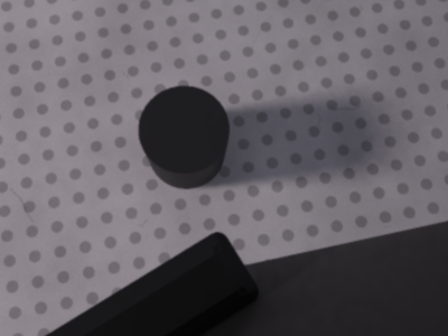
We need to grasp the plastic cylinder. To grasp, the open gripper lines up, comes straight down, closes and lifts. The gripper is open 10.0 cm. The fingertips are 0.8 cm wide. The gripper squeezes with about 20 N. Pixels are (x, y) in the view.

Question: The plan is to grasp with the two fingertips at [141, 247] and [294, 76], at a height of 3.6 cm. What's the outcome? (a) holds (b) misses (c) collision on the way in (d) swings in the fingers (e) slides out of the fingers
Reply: e
